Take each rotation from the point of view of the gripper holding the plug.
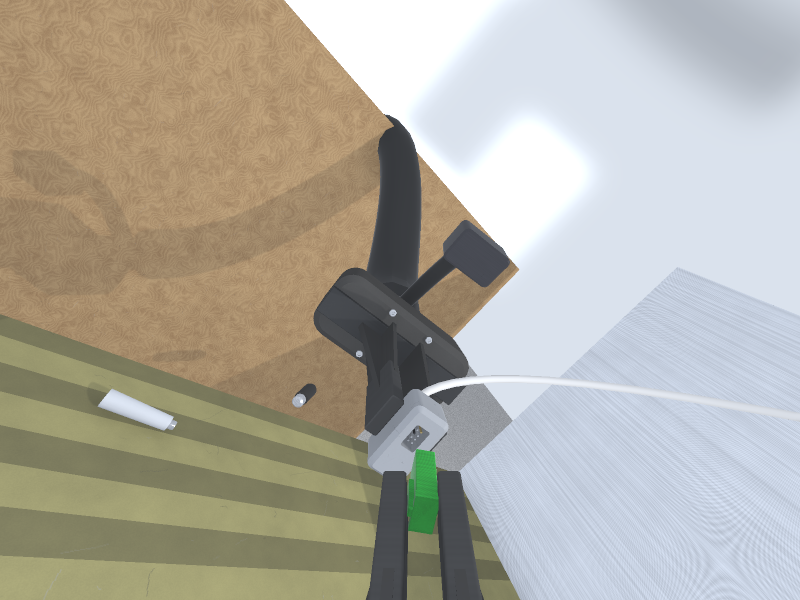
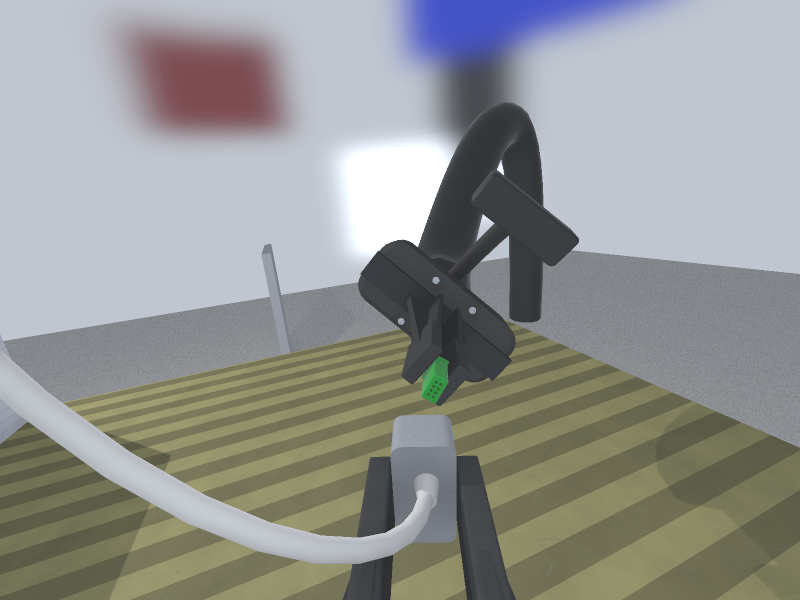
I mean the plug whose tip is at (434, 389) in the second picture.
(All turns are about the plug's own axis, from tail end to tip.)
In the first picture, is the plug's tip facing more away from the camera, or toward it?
away
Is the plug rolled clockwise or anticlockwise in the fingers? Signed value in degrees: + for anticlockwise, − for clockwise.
-12
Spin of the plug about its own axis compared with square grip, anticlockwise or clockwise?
clockwise
